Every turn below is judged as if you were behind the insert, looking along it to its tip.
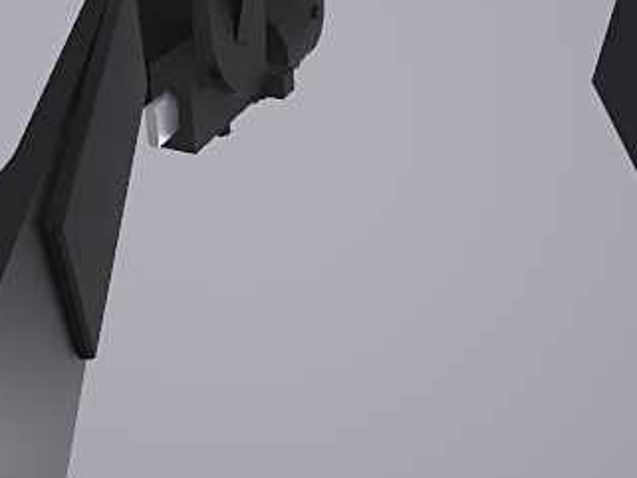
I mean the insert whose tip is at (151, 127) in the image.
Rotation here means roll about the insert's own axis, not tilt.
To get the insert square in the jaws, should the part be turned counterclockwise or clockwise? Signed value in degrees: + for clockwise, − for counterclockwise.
22
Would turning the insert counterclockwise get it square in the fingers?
no
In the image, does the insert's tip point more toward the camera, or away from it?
toward
